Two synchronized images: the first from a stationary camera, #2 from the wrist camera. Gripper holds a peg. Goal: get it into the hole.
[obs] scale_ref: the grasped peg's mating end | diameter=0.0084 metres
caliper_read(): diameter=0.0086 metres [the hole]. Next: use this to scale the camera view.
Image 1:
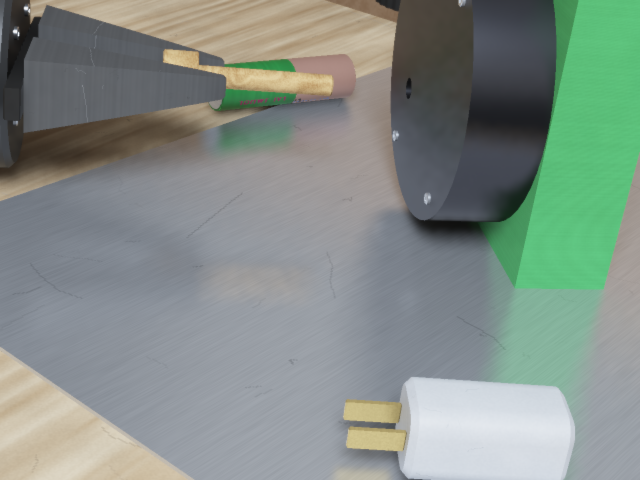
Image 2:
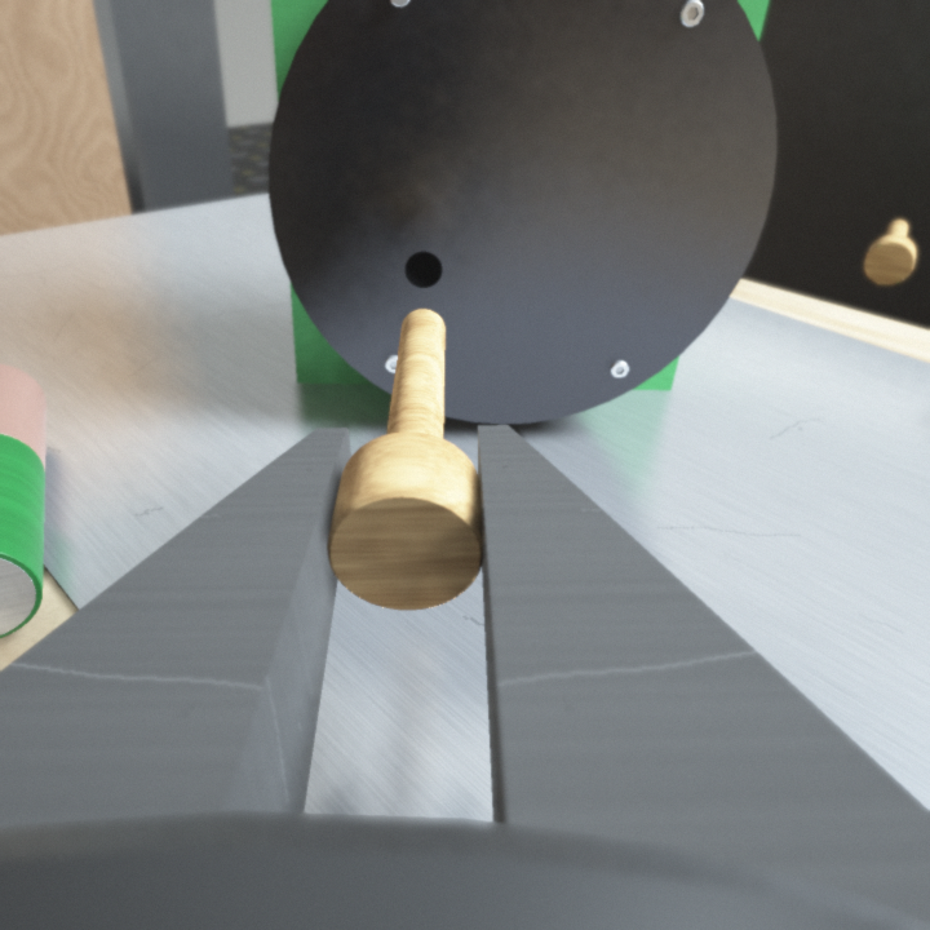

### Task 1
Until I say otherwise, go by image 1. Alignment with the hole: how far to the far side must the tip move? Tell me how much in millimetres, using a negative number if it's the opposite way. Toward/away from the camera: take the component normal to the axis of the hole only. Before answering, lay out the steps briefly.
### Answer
Image 1: tip at (332, 85), hole at (408, 88)
Image 2: tip at (423, 328), hole at (423, 270)
Let g be the gap along the axis, d the offset away from image 1's camera, and s the offset downward in image 1
s ≈ 0.3 mm
In image 1 it looks 30.3 mm out along the axis: 0.97 g + 0.26 d = 30.3
In image 2 it looks -1.1 mm across the axis (right is positive): -0.97 d + 0.25 s = -1.1
Solving: g = 30.9 mm, d = 1.2 mm
=> -1.2

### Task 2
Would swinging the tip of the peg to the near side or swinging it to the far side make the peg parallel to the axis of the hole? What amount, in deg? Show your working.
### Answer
If it were straight, the peg would be seen about 79° from end-on
It's seen about 82° from end-on
Its rear end leans 82 - 79 = 3° to the far side, so its tip points to the near side
=> Far side, 3 degrees
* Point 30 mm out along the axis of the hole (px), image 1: (335, 85)
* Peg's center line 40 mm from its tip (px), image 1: (231, 78)
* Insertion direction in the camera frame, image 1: [0.98, 0.02, 0.19]
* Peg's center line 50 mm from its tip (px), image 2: (411, 476)
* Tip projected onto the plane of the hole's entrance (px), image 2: (418, 272)
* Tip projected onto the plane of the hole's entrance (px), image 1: (407, 89)

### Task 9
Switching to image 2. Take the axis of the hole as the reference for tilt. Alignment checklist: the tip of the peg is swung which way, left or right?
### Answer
right

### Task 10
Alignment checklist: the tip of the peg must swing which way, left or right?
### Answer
left
